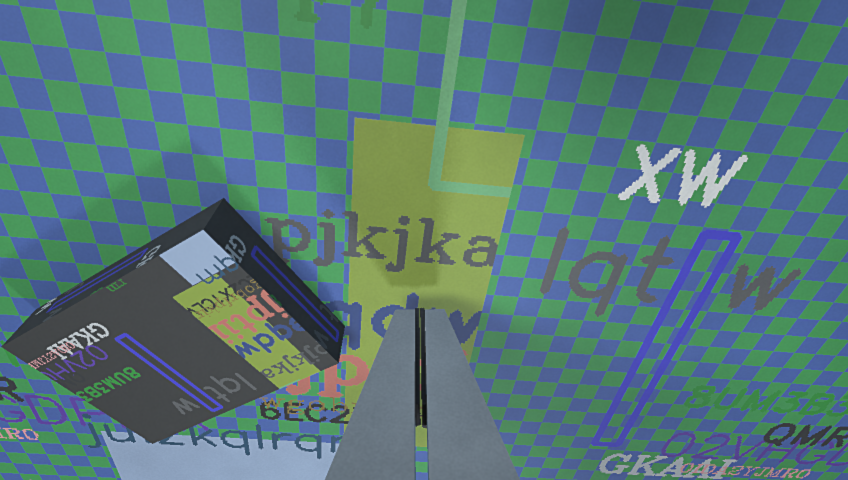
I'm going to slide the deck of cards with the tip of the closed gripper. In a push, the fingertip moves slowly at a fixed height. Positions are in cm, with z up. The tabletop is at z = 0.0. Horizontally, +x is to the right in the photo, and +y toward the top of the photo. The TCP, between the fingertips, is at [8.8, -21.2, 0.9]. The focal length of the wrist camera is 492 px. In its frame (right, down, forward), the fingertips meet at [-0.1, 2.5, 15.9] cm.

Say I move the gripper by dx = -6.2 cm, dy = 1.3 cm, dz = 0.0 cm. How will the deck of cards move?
It slides, and turns counterclockwise by about 20° (seen from above).

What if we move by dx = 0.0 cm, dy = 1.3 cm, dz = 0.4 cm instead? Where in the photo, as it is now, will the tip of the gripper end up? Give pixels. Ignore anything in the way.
[419, 296]

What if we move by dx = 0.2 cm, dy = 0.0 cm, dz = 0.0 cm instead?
[425, 318]
